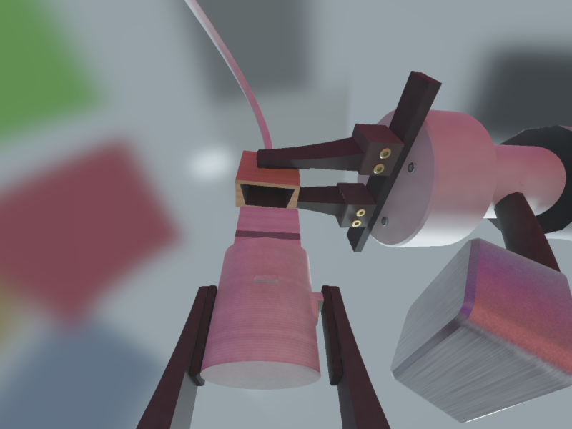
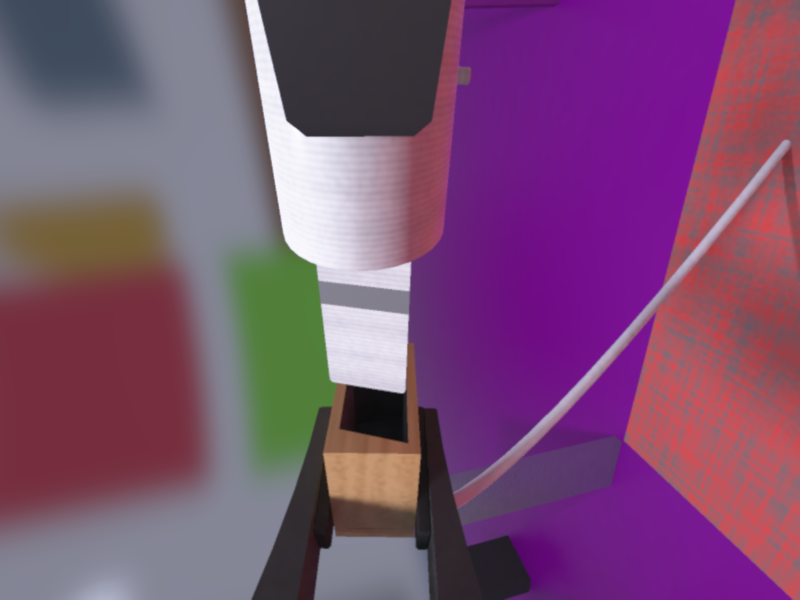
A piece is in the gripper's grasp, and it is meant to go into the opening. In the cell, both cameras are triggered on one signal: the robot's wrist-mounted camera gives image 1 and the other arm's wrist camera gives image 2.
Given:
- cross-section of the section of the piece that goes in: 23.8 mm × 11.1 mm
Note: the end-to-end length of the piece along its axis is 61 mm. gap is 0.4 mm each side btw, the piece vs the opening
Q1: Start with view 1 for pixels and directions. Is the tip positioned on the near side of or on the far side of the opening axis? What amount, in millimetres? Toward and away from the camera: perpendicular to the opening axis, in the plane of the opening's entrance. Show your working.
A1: View 1: tip at [268, 216], opening at [266, 197]
View 2: tip at [369, 343], opening at [376, 388]
Let g be the gap along the axis, d the offset away from view 1's camera, and s the offset to the right in view 1
s ≈ 1.8 mm
In view 1 it looks 8.3 mm out along the axis: 0.61 g + 0.79 d - 0.01 s = 8.3
In view 2 it looks -1.0 mm across the axis (right is positive): -1.0 d - 0.06 s = -1.0
Solving: g = 12.5 mm, d = 0.9 mm
Answer: far side, 0.9 mm
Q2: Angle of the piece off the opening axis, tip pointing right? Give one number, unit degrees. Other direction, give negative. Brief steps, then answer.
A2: Tip at [268, 216]
50 mm back along its center line: [263, 333]
If it were straight, that would be at [259, 333]
The difference has a component of 4.1 px right
At about 3.51 px/mm, that's 4.1 / 3.51 = 1.2 mm
Its back end leans asin(1.2 / 50) = 1° that way, so its tip points left
Answer: -1
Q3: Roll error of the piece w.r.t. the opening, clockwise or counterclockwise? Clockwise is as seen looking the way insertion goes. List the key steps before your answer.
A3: Across its tip, its midline runs from [243, 215] to [294, 218]
Matched to the opening, that would run from [243, 214] to [294, 218]
So it's rolled about 2° counterclockwise
Answer: counterclockwise
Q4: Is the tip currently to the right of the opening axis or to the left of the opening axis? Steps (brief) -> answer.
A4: Tip at [268, 216], opening at [266, 197]
Gap along the axis ≈ 12.5 mm
Pushed straight in, it lands at [270, 198]
Its miss has a component of 3.9 px right
Scale that way ≈ 2.17 px/mm
Offset = 3.9 / 2.17 = 1.8 mm
Answer: right
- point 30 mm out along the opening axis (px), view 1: [261, 245]
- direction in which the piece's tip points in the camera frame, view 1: [-0.01, -0.67, 0.74]
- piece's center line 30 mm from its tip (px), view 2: [363, 160]
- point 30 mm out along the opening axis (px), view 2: [373, 244]
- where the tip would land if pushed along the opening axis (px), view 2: [370, 395]
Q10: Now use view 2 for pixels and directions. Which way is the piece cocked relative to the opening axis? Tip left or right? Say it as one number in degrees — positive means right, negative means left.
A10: 0
